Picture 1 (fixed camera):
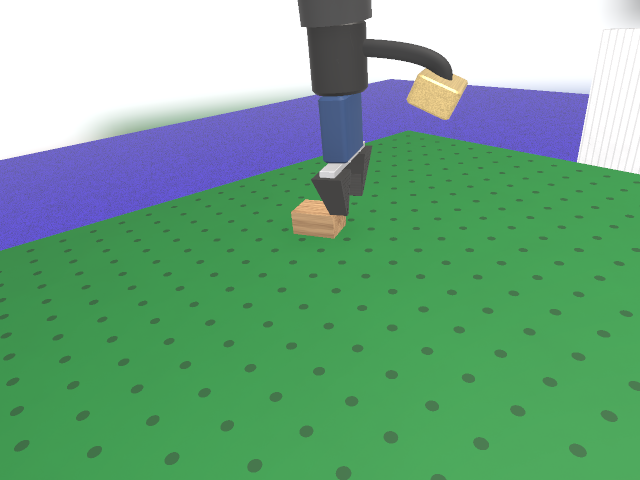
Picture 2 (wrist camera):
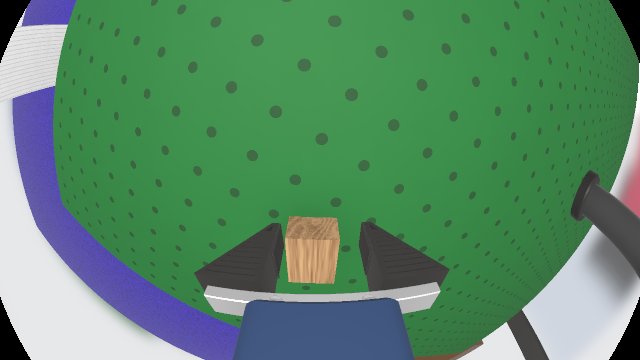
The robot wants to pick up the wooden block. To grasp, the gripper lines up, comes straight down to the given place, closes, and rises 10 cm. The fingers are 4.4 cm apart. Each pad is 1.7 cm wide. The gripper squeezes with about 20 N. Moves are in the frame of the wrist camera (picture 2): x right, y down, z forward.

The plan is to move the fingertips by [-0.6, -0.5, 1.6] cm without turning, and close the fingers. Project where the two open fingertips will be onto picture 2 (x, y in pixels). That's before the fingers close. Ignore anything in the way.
[277, 221] and [345, 220]

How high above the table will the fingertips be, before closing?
1.7 cm

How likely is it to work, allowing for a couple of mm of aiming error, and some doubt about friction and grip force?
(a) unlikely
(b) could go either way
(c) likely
b
